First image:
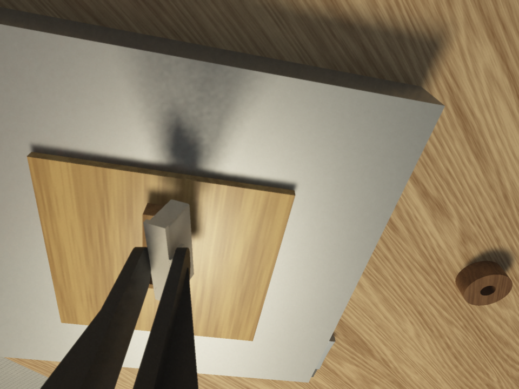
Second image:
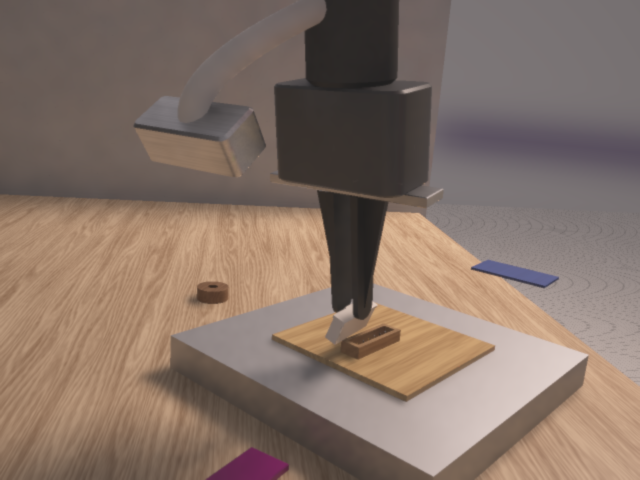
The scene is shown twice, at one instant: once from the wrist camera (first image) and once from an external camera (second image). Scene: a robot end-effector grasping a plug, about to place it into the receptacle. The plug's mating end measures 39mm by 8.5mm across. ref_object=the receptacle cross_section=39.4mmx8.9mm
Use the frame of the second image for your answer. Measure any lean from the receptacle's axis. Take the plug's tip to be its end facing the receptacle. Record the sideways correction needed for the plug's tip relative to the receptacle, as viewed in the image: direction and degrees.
Right, 17°
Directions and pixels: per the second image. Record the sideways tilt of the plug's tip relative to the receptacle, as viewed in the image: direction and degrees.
Left, 17°
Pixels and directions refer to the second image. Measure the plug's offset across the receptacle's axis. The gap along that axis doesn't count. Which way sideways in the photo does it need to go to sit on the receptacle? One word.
right
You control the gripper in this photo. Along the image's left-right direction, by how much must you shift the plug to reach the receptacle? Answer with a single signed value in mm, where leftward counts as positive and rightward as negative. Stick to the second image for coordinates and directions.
-16.8 mm
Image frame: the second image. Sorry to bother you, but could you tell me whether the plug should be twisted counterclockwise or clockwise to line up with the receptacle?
Clockwise
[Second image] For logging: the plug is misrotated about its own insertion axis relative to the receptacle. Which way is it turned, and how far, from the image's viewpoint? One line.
counterclockwise 8 degrees
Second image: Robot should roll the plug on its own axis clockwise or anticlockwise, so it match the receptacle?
clockwise
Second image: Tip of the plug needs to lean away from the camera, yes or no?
No
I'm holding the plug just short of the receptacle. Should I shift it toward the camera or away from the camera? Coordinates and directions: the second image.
I should shift it away from the camera.
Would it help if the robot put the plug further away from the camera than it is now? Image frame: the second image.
Yes
